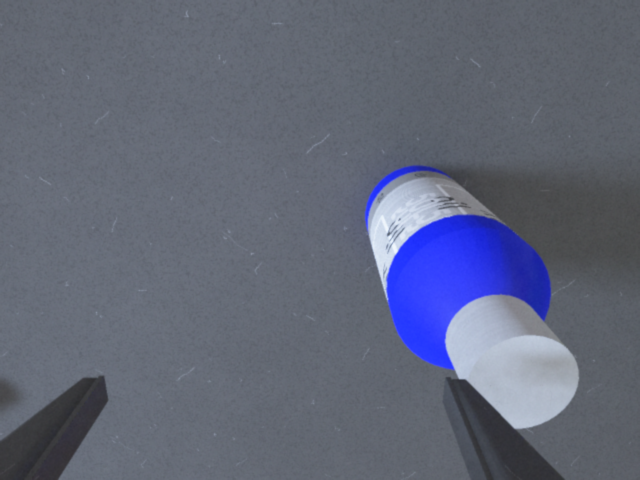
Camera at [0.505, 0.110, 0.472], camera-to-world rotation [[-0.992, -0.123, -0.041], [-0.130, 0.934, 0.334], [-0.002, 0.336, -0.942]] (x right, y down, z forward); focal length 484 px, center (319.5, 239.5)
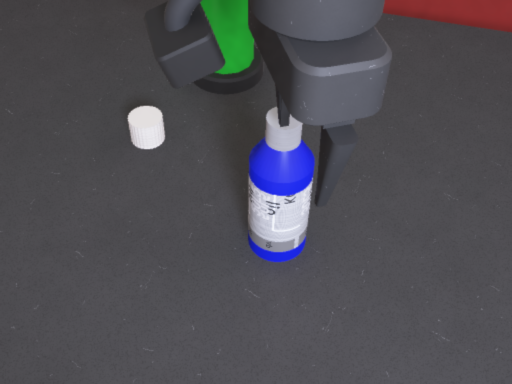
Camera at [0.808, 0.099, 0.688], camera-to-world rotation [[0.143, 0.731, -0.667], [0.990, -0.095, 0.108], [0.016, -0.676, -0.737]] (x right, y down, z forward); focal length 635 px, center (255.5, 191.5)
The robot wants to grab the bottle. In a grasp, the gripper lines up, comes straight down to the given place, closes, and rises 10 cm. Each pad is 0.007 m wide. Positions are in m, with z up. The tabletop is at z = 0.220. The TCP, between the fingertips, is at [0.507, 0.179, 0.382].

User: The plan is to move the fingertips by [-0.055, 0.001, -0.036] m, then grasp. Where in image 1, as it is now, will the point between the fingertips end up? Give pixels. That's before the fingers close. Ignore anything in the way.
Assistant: [469, 336]

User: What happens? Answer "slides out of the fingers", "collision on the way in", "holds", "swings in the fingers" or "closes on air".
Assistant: holds

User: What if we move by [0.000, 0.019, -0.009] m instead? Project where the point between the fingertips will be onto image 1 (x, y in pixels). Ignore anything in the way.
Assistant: [271, 427]

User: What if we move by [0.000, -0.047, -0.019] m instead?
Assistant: [303, 163]
